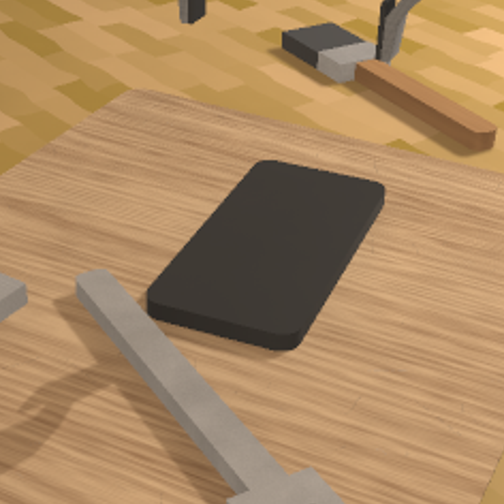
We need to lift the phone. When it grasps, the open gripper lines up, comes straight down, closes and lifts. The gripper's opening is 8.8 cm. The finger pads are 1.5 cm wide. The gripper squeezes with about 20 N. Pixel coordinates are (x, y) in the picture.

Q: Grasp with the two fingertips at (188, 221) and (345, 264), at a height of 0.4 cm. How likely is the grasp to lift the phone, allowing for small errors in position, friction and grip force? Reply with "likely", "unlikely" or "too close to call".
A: too close to call
